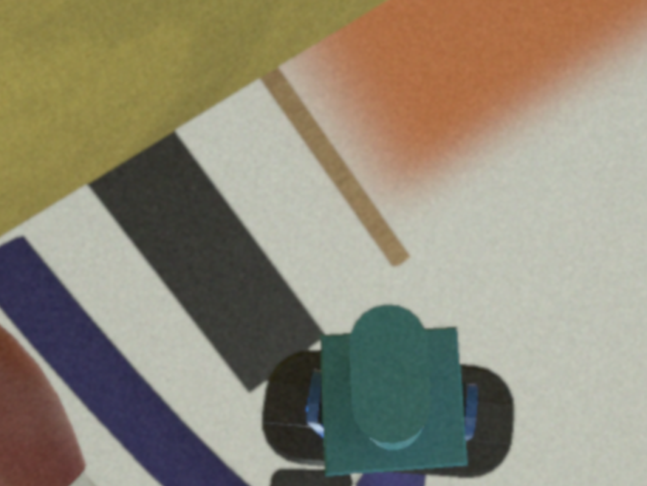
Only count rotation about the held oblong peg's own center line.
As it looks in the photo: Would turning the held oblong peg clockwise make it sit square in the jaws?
Yes
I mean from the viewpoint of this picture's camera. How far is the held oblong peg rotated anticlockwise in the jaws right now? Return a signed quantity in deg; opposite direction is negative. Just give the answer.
9
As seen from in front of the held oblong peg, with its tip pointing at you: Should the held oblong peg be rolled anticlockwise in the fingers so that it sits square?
No
